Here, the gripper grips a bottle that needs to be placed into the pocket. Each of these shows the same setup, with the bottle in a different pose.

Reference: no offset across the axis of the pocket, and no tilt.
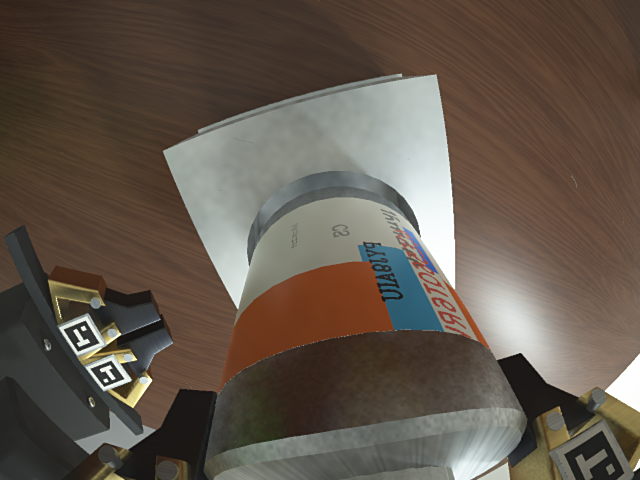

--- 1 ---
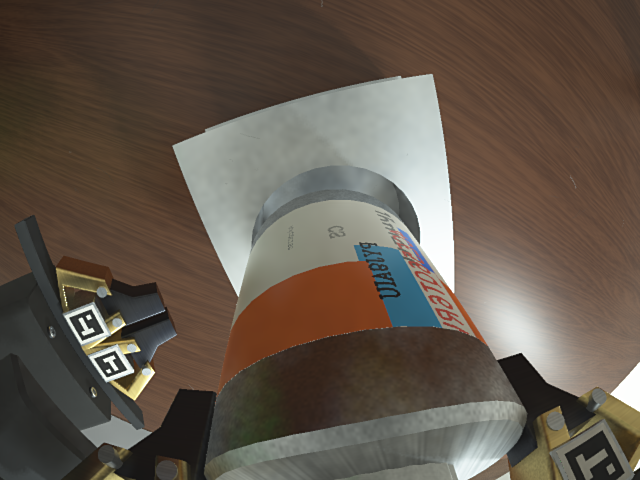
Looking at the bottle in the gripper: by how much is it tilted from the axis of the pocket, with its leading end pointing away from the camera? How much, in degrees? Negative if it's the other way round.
-1
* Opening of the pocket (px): x=337, y=250
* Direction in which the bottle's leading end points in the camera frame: [-0.07, -0.44, 0.90]
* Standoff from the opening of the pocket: 8.8 mm

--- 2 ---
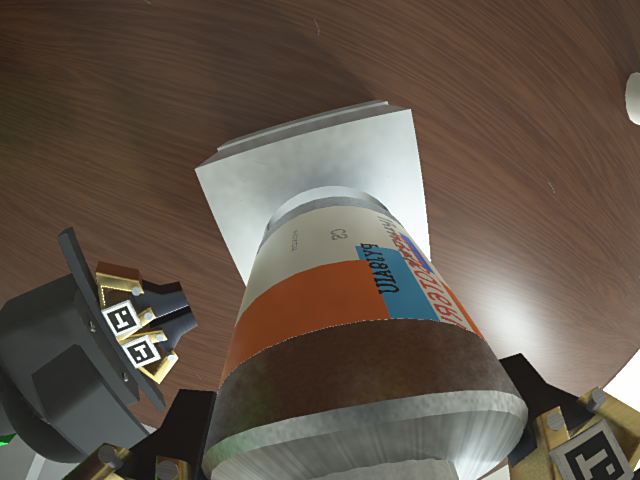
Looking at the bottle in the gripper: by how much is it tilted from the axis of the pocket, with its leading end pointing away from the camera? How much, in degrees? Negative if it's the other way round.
3
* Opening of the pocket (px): x=332, y=253
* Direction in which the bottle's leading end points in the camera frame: [-0.05, -0.39, 0.92]
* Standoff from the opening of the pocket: 31.7 mm

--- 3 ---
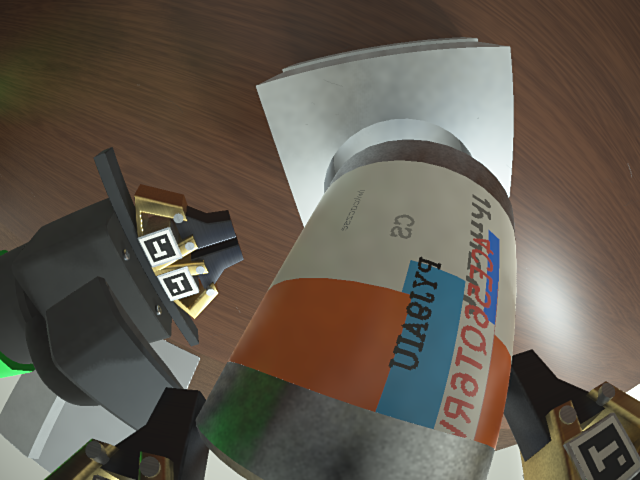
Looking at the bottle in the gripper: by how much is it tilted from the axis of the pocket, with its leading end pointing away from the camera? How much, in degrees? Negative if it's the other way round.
-8
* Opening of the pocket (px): x=403, y=196
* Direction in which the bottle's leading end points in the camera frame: [0.38, -0.72, 0.58]
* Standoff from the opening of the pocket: 32.1 mm
